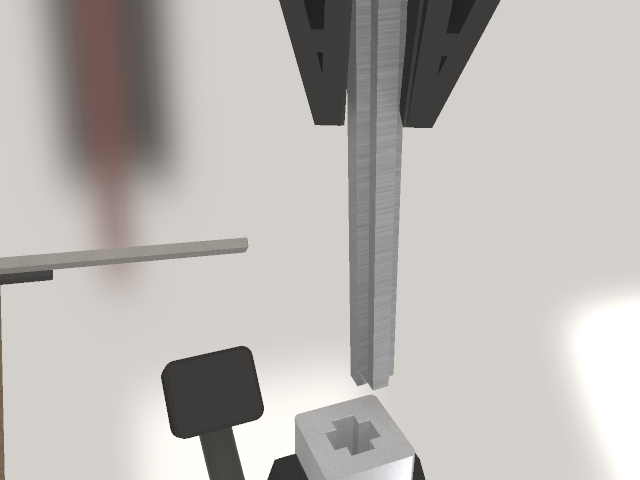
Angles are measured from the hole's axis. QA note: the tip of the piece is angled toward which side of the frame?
Right

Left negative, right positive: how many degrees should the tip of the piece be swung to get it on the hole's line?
-2°

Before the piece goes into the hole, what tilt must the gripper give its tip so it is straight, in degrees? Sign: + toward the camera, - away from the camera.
+5°

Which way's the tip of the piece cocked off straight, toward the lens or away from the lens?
Away

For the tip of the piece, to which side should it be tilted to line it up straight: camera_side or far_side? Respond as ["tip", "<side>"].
["tip", "camera_side"]

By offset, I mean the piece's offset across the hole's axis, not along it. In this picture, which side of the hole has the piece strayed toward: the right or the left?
It has strayed toward the right.

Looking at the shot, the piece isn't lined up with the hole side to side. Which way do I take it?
Left

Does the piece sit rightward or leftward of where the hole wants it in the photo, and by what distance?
Rightward, 3 mm

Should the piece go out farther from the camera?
No

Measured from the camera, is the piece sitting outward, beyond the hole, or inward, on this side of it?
Outward

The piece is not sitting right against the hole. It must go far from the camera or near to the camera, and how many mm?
Near to the camera, by 16 mm.

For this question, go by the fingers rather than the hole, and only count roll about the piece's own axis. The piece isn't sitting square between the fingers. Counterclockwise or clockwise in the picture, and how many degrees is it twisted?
Counterclockwise, 21°

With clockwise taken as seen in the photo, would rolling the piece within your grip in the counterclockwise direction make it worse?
Yes
